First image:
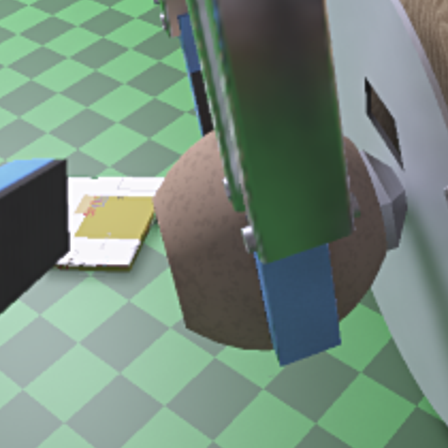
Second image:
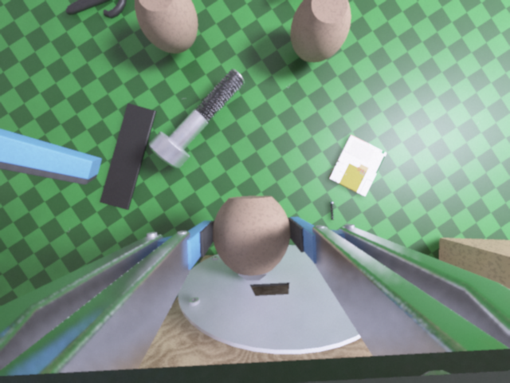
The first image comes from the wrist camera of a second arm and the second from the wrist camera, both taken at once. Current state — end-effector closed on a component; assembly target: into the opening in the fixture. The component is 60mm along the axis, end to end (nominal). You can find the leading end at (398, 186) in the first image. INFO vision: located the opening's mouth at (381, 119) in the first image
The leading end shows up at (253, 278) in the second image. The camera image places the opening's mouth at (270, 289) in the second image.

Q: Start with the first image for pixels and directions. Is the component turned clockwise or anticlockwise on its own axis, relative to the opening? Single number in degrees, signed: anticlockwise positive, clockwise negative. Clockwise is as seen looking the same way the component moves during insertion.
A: -5
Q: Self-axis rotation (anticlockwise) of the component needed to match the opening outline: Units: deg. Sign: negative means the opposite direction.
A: 5
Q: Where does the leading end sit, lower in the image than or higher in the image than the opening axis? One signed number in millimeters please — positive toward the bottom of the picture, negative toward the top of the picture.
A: 17.5
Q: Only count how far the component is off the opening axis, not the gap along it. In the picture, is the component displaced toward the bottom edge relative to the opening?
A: Yes
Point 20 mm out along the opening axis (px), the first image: (309, 142)
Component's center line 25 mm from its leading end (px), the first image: (306, 216)
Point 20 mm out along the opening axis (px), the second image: (269, 258)
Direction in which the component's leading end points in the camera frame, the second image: [0.04, 1.00, 0.00]
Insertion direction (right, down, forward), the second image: [0.04, 1.00, 0.00]
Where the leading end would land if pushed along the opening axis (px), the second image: (253, 279)
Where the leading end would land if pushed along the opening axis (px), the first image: (402, 185)
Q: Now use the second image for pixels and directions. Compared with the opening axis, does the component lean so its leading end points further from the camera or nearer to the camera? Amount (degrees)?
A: 0°
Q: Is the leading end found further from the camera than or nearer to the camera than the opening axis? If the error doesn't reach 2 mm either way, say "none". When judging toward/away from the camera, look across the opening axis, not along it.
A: Further
